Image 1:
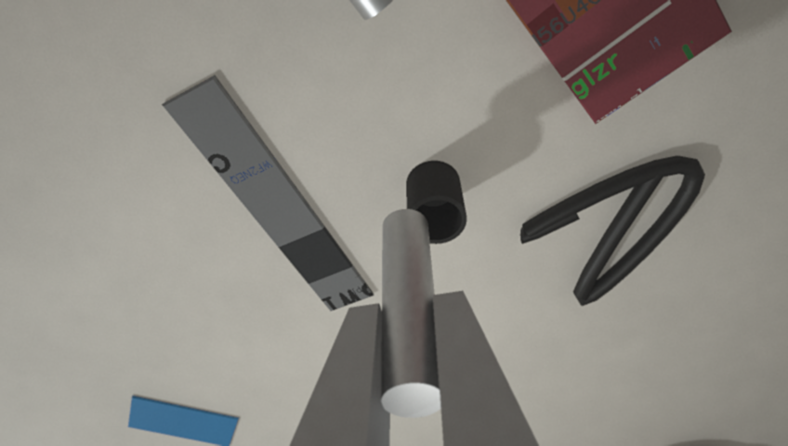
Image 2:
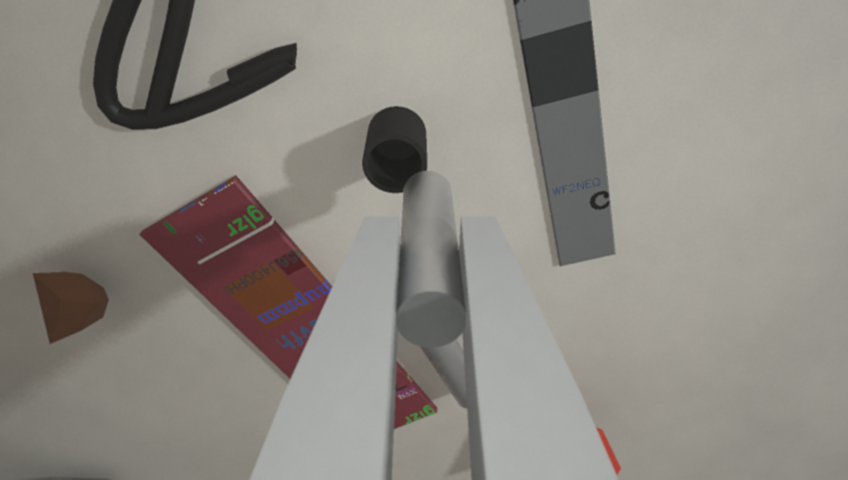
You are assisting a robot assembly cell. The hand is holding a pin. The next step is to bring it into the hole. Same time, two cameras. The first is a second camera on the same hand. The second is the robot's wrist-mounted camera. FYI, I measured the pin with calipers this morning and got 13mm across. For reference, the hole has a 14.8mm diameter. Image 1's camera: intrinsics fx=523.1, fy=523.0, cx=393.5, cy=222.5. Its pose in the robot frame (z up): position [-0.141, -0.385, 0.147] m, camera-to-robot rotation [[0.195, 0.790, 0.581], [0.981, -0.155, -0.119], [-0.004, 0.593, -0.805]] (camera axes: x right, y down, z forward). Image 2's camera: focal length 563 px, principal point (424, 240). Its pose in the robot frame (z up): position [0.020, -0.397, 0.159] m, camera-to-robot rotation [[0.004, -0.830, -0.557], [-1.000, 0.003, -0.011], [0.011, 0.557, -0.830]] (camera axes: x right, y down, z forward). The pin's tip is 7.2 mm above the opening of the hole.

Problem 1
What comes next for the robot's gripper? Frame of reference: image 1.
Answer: Tilt the pin's rear end 4 degrees towards the camera, pivoting on its tip. Move the pin 9.3 mm right and 3.9 mm away from the camera. Then slide it straight in.
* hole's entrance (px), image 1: (436, 220)
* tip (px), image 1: (405, 226)
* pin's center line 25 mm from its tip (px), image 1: (408, 292)
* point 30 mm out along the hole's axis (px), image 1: (444, 291)
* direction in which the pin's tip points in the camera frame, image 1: [-0.01, -0.65, 0.76]
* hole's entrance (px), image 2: (394, 164)
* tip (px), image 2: (427, 193)
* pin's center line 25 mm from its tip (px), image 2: (428, 240)
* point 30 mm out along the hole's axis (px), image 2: (390, 223)
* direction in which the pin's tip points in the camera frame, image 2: [-0.01, -0.50, 0.87]
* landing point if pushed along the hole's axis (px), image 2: (427, 180)
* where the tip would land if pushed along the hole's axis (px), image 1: (404, 212)
